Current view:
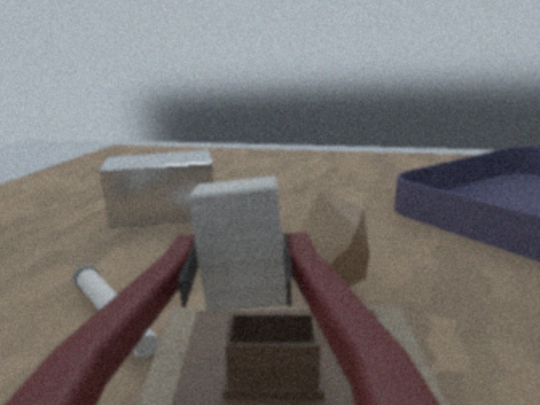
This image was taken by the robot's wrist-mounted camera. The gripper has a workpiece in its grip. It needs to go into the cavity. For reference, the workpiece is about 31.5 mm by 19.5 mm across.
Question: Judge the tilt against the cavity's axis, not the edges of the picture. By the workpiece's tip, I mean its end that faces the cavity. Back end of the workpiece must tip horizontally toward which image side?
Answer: Right
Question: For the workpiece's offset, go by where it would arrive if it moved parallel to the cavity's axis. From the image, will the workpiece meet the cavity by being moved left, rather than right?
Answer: No
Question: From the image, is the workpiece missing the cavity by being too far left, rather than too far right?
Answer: Yes
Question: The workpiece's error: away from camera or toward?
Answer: Away from the camera.
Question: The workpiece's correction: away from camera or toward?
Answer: Toward the camera.
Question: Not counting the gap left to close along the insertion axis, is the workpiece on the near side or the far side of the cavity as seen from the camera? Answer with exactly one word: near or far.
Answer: far
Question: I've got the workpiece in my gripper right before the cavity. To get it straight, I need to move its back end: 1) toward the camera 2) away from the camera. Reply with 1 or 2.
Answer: 1
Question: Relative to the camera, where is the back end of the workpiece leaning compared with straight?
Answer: Away from the camera
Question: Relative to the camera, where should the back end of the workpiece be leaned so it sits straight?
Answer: Toward the camera
